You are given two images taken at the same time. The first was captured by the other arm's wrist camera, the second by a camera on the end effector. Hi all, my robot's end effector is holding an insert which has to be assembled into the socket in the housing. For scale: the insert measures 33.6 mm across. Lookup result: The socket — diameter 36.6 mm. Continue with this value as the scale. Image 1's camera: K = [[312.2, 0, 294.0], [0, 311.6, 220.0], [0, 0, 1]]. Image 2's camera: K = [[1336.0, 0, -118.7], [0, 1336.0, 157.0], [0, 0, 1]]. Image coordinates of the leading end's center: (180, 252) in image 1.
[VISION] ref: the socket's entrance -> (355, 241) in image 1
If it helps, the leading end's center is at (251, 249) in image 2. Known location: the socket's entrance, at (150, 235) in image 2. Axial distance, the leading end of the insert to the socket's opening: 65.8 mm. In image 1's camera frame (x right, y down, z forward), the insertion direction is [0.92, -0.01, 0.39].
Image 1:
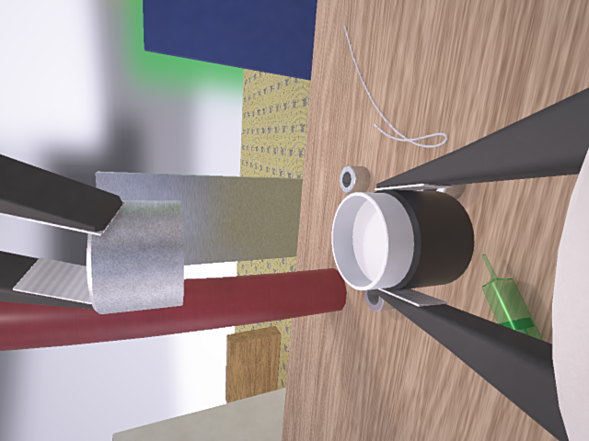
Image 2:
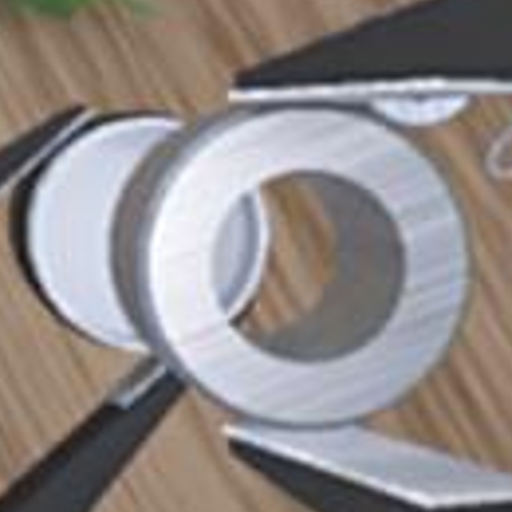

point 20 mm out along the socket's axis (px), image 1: (310, 242)
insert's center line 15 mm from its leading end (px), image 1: (128, 254)
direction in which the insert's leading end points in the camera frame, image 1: [0.92, -0.01, 0.39]
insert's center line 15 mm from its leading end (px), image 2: (286, 260)
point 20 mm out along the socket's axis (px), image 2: (173, 243)
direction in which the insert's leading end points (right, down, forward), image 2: [0.03, 0.00, 1.00]
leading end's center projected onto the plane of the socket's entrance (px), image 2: (151, 221)
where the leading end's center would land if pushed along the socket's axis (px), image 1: (352, 244)

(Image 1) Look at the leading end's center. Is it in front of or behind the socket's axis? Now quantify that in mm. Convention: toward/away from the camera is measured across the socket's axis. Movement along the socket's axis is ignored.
2 mm behind

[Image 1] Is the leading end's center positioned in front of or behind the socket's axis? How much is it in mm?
2 mm behind

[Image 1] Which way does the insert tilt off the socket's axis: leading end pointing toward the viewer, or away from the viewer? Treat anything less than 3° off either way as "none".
none

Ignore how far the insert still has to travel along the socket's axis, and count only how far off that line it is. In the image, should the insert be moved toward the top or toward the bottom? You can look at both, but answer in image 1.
Top

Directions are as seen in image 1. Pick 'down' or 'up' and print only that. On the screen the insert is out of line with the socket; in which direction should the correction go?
up
